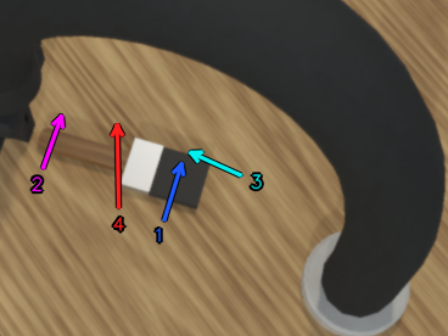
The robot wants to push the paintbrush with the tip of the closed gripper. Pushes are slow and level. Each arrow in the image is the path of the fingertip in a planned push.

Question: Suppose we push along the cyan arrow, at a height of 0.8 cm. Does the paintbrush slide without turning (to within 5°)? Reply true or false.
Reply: false

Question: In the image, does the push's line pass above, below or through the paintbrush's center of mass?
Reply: Above it
